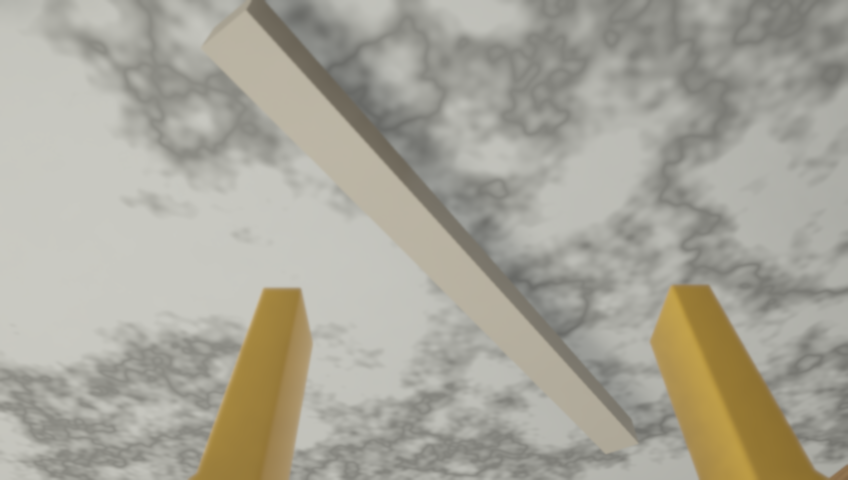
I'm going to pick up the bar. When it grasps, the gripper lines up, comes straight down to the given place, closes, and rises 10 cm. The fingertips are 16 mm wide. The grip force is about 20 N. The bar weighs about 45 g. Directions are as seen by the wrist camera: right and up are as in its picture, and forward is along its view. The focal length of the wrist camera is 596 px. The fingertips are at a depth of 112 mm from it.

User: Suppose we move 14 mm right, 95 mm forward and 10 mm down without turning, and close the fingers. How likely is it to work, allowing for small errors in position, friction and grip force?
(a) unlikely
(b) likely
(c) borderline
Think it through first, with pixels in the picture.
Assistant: Open fingertips: (400, 311) and (591, 310)
Their height above the table: 18 mm
Way in: clear.
Between the pads: nothing. They close 5 mm short of it.
Answer: a

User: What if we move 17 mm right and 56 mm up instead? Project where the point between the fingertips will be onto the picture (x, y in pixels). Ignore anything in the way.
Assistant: (571, 20)

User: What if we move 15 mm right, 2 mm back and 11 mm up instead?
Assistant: (564, 259)

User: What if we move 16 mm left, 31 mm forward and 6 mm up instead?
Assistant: (404, 273)

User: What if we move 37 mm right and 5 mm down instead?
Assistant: (681, 345)

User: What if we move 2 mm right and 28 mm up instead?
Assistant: (495, 168)

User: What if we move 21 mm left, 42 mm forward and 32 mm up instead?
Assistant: (387, 170)

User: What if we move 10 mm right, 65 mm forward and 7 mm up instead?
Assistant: (495, 265)

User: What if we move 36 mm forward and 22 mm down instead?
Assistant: (468, 384)
